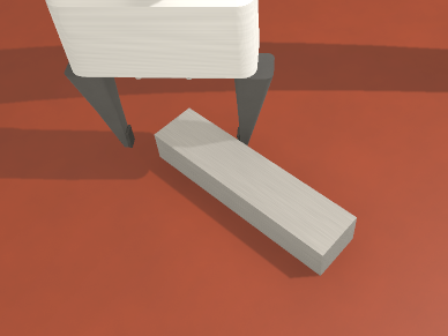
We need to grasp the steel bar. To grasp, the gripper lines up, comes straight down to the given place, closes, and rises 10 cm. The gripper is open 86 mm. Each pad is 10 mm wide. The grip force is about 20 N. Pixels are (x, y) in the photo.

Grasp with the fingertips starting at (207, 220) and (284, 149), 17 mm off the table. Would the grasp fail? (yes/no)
no
